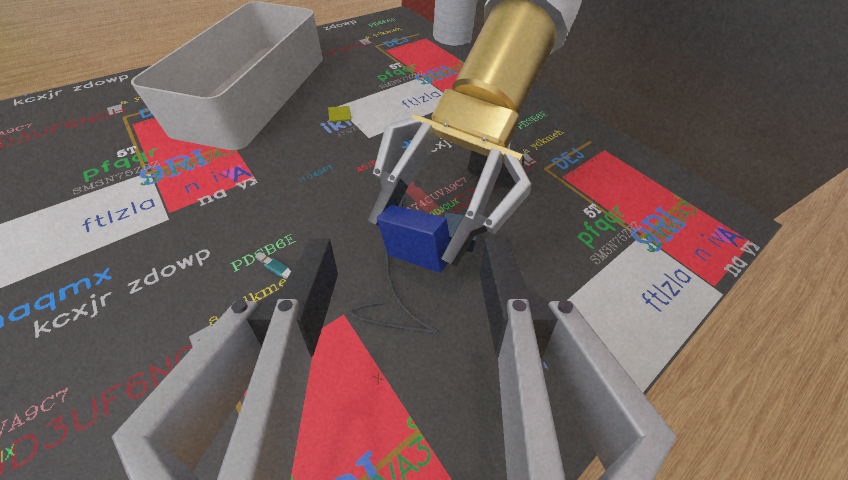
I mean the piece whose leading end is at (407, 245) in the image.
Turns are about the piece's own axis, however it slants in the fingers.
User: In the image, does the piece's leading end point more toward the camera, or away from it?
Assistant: toward

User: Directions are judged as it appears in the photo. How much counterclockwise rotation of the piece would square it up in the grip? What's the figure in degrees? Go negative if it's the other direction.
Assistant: -15.4

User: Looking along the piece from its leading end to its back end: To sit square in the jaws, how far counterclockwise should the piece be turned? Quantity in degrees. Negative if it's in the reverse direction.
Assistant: -15.4
